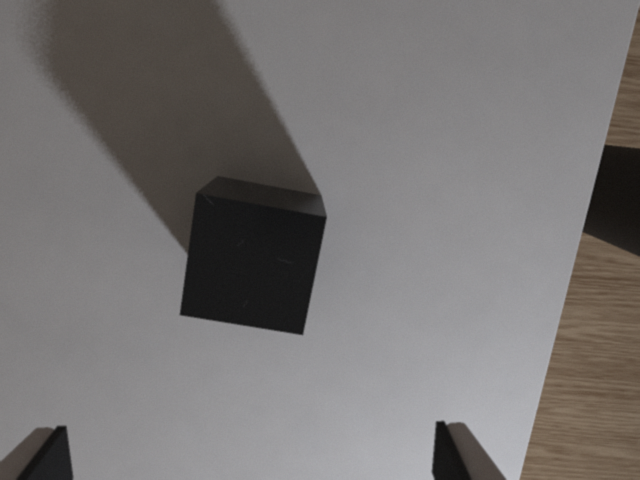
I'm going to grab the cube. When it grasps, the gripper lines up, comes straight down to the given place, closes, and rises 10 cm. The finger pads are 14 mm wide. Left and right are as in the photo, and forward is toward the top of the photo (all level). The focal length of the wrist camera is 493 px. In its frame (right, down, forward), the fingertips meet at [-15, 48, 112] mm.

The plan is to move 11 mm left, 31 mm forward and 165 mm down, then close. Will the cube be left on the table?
No.

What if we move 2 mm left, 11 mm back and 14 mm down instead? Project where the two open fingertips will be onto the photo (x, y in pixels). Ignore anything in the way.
[93, 449] and [408, 445]

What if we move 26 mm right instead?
[189, 448] and [544, 443]

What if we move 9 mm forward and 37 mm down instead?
[124, 341] and [402, 340]
